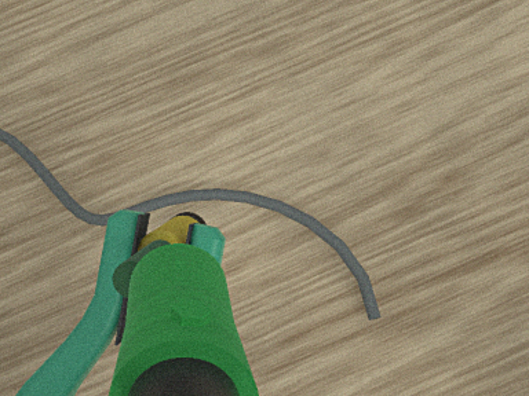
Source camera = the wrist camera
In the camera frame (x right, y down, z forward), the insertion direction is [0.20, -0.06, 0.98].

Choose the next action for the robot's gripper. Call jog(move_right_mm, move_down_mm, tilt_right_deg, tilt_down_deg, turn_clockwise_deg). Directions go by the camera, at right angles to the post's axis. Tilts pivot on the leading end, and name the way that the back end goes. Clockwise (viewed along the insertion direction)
jog(-8.8, -0.4, -12, -14, 0)
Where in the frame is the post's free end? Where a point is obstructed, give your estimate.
(130,279)
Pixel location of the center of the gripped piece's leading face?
(178,287)
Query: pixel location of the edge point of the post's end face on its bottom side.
(130,298)
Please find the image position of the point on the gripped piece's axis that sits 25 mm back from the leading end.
(182,374)
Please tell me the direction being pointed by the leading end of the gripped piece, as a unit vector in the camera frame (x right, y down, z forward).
[-0.02, -0.30, 0.95]
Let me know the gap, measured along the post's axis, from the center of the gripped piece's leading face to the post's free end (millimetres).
2.6 mm
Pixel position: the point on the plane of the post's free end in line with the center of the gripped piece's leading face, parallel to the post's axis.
(181,284)
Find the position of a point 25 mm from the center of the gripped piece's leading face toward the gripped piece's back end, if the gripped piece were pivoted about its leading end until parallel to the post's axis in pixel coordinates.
(141,330)
